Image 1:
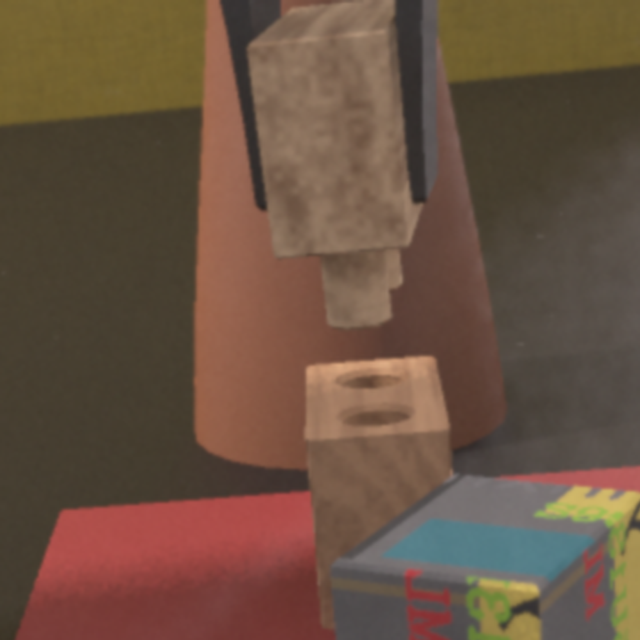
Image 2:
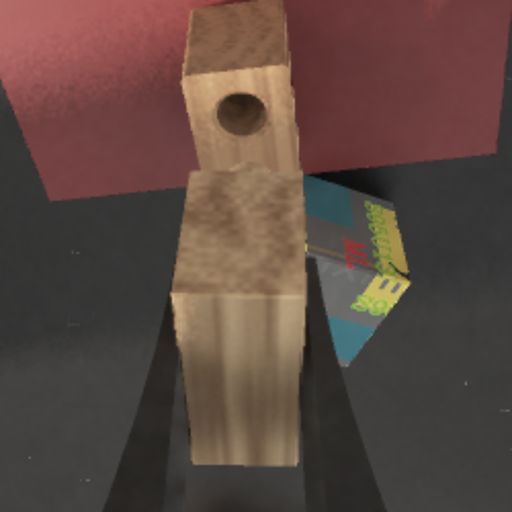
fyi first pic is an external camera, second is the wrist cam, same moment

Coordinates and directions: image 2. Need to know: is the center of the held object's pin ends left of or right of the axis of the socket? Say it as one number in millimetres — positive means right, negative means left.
0.4
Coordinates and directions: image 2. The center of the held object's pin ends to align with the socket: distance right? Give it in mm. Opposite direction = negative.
-0.4
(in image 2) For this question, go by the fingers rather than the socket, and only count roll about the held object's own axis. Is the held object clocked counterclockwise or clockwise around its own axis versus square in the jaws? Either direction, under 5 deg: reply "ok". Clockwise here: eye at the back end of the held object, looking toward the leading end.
ok
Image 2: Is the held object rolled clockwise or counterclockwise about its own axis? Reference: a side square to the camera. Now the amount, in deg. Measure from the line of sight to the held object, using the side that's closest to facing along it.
counterclockwise, 3 deg
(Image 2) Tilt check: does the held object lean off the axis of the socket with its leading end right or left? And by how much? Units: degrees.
right, 2 deg
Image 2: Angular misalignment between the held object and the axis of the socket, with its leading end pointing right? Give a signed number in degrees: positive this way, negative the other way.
2
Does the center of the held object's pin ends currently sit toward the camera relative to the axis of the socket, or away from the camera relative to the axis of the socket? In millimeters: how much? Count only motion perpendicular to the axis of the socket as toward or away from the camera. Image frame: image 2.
away, 3.8 mm
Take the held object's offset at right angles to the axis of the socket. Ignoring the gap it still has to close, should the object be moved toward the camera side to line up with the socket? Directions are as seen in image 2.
Yes
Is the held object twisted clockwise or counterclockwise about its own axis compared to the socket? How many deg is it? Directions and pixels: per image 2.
clockwise, 7 deg
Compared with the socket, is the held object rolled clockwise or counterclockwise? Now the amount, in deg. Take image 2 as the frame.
clockwise, 7 deg
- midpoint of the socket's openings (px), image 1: (373, 395)
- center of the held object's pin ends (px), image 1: (366, 305)
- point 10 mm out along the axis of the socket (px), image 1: (368, 327)
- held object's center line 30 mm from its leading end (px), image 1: (342, 85)
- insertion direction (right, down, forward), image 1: [0.07, 0.93, 0.36]
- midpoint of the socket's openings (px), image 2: (248, 158)
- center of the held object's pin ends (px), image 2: (251, 220)
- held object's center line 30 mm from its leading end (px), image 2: (244, 346)
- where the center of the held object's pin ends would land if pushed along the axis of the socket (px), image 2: (250, 174)
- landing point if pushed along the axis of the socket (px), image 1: (373, 403)
